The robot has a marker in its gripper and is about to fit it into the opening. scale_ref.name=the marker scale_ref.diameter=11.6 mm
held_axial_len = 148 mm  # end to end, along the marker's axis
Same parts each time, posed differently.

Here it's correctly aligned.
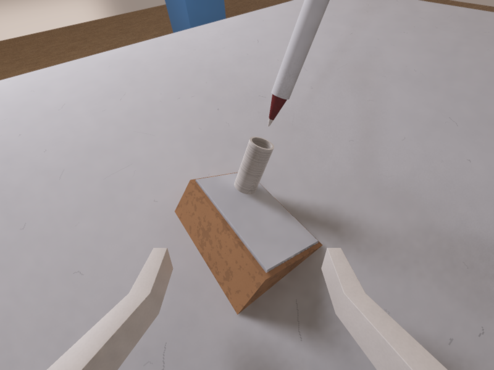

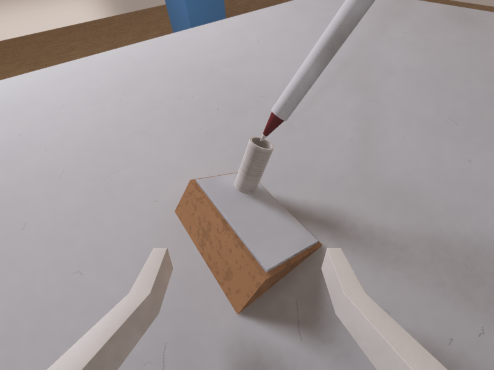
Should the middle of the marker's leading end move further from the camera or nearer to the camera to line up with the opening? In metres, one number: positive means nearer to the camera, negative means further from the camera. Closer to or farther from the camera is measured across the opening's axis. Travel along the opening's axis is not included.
-0.0047

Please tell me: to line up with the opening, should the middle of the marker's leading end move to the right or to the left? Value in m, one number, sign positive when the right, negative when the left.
0.0014

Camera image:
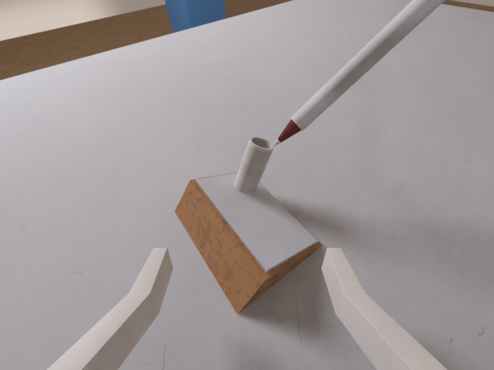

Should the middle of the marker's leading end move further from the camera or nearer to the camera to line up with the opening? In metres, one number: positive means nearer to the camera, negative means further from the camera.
-0.0002

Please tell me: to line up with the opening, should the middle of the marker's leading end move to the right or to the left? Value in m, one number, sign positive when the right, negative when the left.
-0.0082

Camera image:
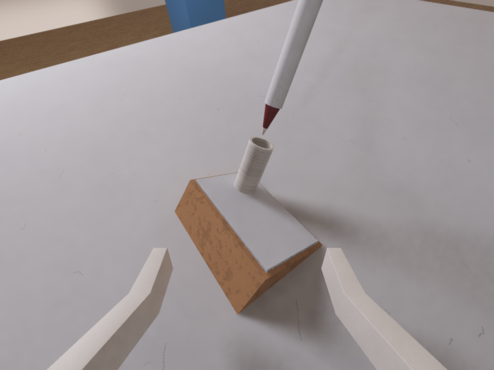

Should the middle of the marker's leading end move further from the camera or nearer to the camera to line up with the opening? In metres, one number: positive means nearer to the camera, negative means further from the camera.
0.0001

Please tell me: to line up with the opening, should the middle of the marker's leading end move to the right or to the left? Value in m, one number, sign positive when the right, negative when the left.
0.0016
